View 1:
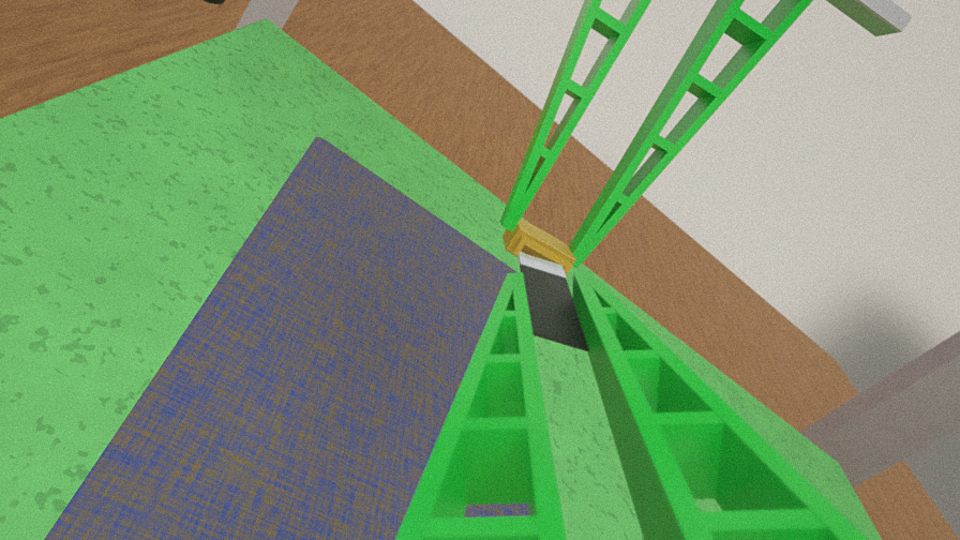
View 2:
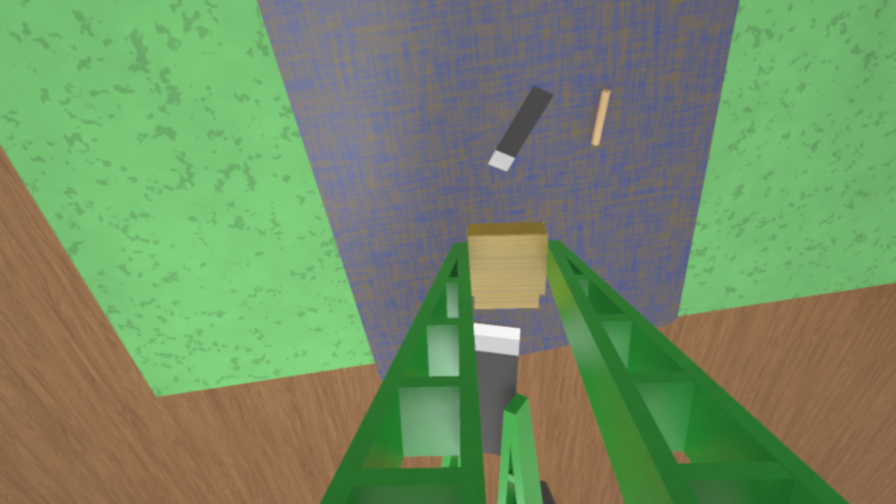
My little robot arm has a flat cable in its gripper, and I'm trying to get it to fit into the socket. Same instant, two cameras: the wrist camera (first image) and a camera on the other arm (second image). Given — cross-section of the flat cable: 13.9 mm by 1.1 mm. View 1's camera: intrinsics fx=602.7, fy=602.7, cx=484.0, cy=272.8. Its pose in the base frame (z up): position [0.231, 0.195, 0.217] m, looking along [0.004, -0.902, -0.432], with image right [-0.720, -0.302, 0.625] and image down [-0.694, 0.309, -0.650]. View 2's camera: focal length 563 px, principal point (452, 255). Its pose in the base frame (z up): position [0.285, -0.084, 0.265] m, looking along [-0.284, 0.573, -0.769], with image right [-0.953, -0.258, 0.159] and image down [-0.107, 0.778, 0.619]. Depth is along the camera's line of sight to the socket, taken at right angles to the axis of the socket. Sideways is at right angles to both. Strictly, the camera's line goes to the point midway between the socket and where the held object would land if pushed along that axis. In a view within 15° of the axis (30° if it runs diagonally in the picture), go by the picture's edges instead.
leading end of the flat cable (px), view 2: (496, 324)
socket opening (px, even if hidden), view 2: (505, 303)

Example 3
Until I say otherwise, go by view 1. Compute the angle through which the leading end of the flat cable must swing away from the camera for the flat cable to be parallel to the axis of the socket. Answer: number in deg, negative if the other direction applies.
1
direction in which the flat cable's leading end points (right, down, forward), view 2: [-0.01, -0.88, -0.48]
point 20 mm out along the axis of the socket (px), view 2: (504, 359)
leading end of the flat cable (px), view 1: (540, 260)

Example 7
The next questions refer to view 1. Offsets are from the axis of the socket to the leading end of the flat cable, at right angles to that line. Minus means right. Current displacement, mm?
1 mm

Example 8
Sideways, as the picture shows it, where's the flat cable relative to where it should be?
Too far left
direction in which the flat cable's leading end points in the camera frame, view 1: [0.01, -0.35, 0.94]
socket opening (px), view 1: (543, 259)

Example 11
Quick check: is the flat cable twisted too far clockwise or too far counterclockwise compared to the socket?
counterclockwise

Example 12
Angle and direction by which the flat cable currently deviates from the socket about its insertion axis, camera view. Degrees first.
12° counterclockwise
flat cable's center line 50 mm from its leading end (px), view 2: (492, 444)

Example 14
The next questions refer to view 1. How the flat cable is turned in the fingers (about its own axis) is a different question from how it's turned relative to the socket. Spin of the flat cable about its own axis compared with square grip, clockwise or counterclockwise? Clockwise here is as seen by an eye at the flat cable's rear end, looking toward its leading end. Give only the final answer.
clockwise
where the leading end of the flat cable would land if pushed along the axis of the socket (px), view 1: (537, 253)

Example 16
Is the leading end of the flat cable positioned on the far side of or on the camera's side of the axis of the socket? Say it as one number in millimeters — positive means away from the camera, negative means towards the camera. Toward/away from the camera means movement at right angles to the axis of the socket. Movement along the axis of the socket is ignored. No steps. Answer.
-3

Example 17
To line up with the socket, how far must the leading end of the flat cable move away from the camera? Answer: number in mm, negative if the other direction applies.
3
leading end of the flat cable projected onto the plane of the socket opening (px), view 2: (497, 304)
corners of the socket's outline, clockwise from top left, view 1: (524, 245), (564, 268), (561, 273), (520, 251)
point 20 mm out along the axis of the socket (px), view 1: (551, 280)

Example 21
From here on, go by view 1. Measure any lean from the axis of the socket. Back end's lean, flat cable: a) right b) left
b

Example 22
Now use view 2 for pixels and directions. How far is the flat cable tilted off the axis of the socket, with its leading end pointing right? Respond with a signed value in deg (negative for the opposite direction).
1
